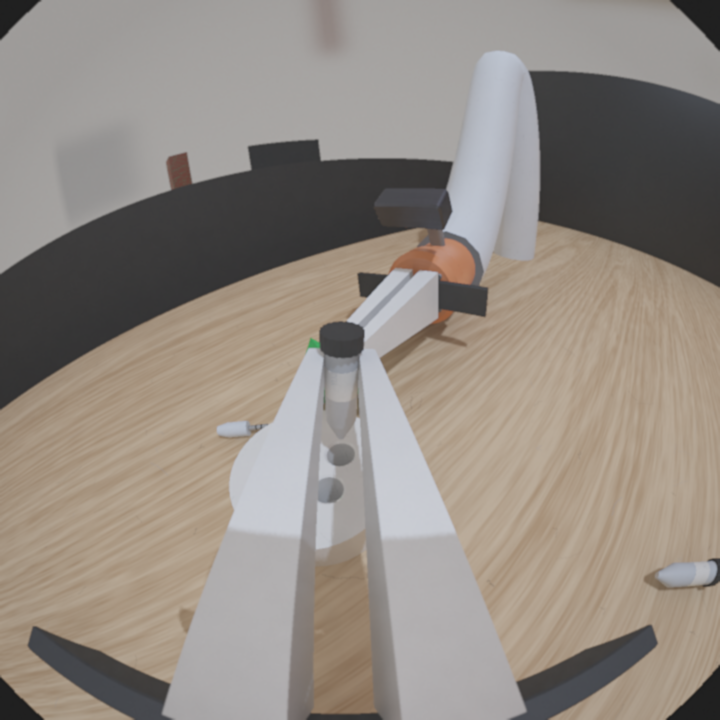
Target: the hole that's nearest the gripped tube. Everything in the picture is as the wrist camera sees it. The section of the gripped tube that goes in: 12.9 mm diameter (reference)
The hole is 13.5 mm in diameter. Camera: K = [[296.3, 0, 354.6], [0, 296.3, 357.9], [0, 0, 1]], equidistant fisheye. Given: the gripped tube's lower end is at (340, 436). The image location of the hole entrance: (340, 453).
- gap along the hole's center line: 9.0 mm
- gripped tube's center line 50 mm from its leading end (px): (341, 337)
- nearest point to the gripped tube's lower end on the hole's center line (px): (337, 441)
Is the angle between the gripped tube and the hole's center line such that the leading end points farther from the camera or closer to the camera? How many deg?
closer, 2 degrees
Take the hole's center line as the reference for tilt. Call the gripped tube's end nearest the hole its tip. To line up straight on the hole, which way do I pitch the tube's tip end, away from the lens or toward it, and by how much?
Away from the lens, 2°
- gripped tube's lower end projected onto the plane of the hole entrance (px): (343, 448)
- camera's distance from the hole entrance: 14.1 cm
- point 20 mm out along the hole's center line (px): (334, 425)
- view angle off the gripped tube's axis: 44 degrees
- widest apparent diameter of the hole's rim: 29 px
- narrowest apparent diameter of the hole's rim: 22 px
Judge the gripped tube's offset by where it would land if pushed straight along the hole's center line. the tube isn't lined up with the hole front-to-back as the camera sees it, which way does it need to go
forward, toward the camera
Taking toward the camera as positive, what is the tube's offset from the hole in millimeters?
-2.3 mm
